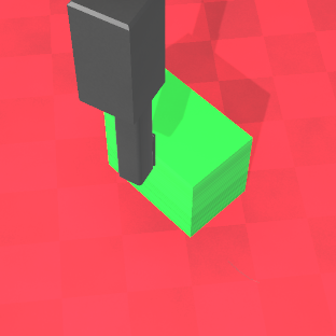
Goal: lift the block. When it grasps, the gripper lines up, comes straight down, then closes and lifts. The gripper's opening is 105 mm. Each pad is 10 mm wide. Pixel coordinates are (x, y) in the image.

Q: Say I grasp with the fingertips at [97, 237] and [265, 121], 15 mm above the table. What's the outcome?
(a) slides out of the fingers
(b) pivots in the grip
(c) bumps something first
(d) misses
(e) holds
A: e
